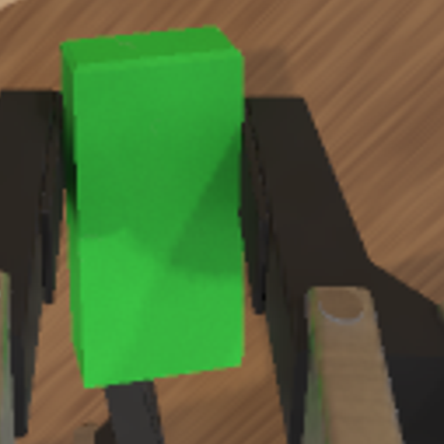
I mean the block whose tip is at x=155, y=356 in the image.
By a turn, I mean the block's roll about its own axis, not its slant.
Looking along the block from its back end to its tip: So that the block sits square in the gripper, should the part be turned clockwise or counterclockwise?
clockwise
